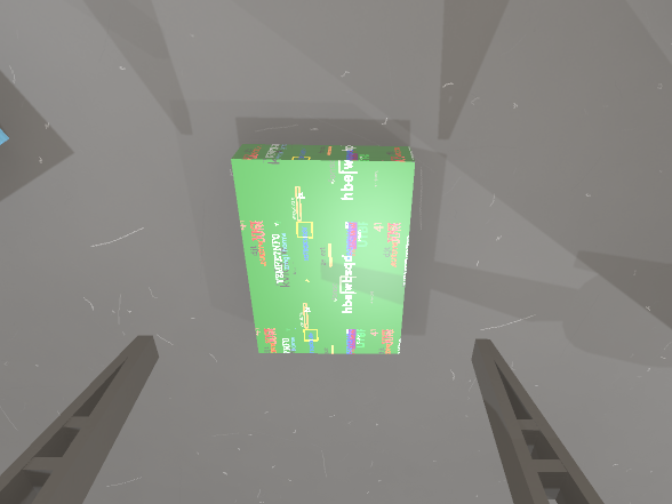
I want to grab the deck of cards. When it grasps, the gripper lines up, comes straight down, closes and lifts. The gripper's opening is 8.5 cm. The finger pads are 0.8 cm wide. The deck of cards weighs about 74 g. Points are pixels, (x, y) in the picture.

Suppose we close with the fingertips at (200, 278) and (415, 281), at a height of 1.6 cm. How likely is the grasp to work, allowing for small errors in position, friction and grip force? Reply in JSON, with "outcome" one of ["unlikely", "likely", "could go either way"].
{"outcome": "could go either way"}
